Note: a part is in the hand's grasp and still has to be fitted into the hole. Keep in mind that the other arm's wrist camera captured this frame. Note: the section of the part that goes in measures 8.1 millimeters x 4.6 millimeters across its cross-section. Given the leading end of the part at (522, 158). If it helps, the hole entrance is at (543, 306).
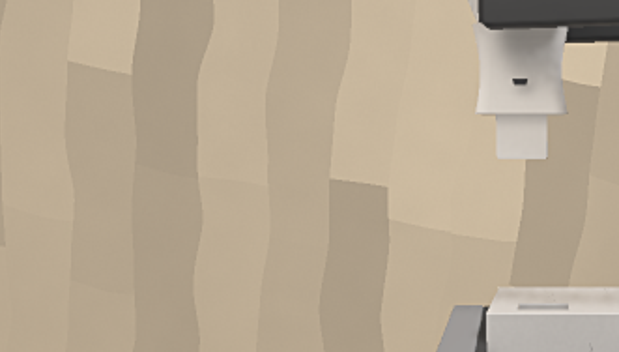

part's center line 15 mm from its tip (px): (521, 60)
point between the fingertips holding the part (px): (494, 2)
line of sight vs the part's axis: 89 degrees
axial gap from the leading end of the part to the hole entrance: 2.5 cm
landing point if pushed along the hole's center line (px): (525, 305)
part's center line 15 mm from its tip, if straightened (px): (521, 60)

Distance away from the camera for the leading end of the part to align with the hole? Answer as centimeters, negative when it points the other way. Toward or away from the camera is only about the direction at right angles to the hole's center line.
-0.1

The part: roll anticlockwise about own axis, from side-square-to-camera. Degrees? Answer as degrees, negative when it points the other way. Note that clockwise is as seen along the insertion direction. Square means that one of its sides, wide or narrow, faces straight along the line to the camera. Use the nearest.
-3

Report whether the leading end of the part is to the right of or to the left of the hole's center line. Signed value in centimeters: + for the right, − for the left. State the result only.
-0.3
